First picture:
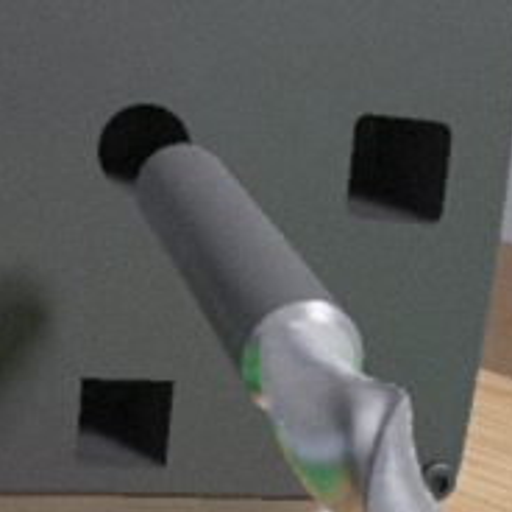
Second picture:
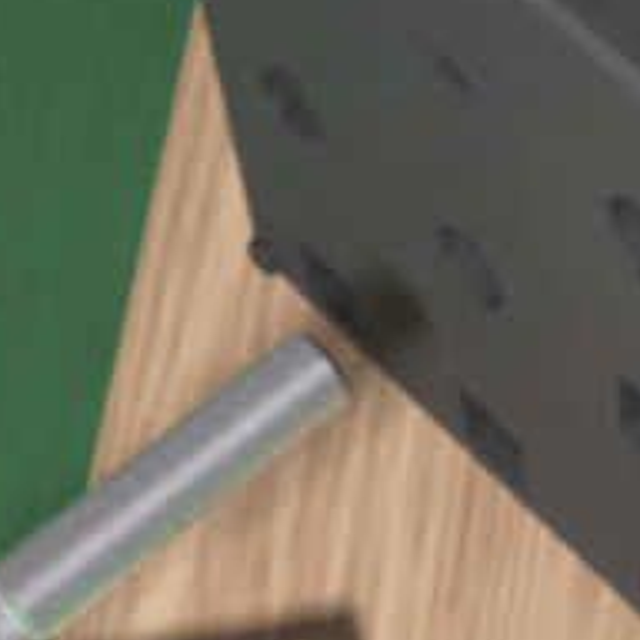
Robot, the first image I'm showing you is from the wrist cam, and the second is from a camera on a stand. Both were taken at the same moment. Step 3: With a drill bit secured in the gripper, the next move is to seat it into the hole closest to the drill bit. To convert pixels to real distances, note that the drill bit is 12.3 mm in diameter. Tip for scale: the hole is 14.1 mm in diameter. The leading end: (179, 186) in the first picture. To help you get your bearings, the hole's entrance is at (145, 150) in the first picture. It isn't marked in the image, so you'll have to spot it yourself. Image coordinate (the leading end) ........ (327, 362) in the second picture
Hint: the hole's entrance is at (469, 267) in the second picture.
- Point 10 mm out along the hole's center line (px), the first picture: (160, 163)
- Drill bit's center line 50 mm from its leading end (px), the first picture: (291, 343)
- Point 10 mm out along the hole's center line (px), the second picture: (414, 306)
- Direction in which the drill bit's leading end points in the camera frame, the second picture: [0.73, -0.63, 0.26]
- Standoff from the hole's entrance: 24.8 mm
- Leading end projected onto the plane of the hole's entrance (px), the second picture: (466, 266)
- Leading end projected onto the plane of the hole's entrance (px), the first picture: (139, 152)
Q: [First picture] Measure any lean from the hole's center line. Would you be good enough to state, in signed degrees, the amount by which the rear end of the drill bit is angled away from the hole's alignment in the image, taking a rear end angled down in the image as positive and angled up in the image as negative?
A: +6°
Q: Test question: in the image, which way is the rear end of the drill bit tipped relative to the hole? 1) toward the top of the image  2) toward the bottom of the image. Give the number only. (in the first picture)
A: 2
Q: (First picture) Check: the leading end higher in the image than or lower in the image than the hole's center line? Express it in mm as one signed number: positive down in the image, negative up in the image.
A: 0.4
